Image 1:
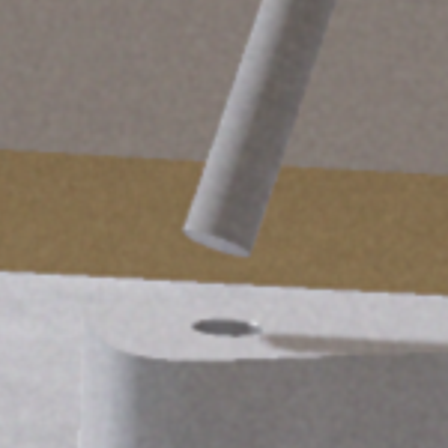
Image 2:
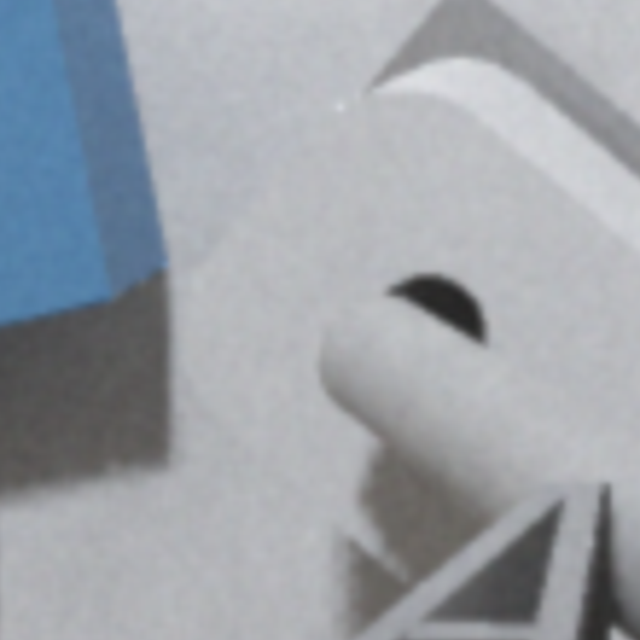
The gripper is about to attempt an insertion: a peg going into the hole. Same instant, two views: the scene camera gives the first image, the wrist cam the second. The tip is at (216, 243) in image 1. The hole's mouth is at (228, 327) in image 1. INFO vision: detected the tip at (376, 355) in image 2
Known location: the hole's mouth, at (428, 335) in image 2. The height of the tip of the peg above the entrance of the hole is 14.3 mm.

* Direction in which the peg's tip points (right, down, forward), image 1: [-0.32, 0.95, -0.05]
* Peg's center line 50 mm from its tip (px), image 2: (590, 505)
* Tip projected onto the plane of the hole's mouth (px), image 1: (214, 329)
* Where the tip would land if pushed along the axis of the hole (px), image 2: (398, 327)
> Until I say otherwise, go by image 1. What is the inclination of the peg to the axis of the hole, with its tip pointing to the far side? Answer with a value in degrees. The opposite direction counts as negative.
-22
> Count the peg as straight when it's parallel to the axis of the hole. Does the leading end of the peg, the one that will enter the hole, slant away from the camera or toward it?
toward
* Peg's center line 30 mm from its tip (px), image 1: (276, 69)
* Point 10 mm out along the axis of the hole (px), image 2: (414, 355)
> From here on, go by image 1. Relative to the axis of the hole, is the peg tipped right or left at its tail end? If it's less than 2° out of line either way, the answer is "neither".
Right
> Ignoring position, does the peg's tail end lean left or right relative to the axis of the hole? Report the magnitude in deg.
Right, 17°
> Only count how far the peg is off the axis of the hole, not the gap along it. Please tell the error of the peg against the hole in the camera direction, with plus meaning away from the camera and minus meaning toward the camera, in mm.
-2.1 mm
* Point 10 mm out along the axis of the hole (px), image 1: (230, 267)
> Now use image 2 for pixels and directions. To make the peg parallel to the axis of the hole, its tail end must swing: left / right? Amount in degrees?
Left, 27°
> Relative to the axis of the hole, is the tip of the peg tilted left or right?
Left
